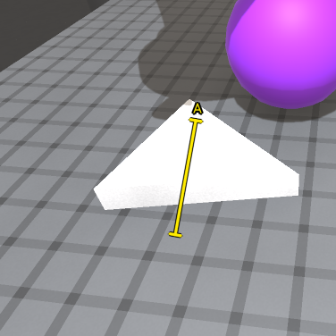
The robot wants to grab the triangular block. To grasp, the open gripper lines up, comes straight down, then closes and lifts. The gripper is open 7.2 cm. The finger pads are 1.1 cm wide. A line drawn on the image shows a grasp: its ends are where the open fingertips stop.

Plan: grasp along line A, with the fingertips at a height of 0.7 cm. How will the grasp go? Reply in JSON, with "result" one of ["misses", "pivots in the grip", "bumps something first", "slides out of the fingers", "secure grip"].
{"result": "bumps something first"}
